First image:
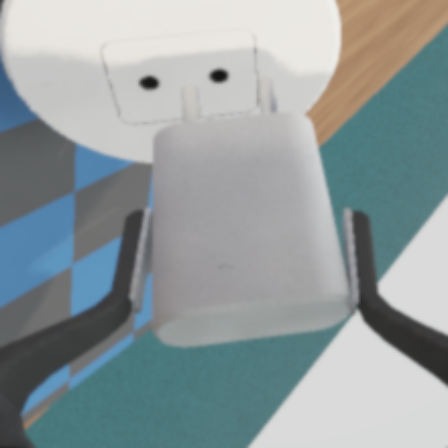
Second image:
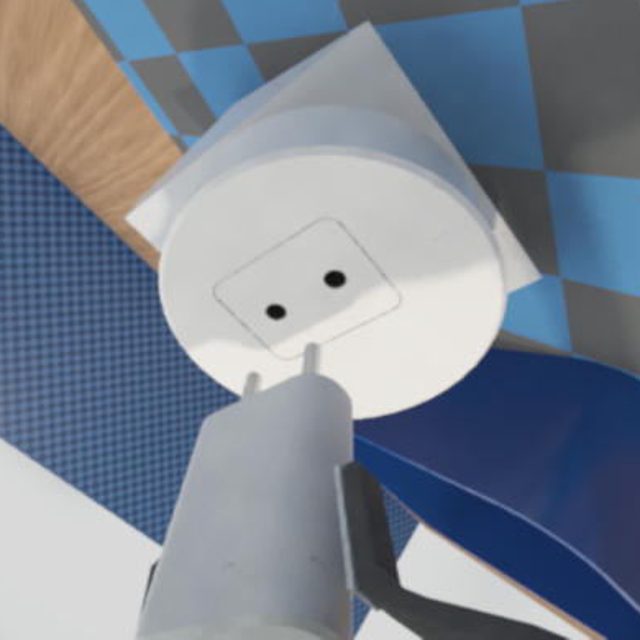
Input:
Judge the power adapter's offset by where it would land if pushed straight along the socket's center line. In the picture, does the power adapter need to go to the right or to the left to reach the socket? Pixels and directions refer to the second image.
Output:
It needs to go to the right.
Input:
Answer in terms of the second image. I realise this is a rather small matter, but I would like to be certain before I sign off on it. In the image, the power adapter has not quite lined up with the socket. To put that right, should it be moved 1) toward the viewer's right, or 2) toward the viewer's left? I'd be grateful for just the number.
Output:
1
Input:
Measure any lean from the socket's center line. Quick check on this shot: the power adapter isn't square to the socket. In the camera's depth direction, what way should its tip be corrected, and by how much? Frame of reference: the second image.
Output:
Toward the camera, 2°
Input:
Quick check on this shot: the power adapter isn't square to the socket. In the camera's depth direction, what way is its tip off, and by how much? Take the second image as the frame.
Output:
Away from the camera, 2°
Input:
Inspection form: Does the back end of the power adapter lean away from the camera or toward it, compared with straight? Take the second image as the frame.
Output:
The back end leans 2° toward the camera.
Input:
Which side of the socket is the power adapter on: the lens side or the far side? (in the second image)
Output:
the far side
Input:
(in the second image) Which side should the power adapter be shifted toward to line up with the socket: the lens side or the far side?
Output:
the lens side
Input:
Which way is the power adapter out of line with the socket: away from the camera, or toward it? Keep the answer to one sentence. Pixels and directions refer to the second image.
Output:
It is out of line away from the camera.
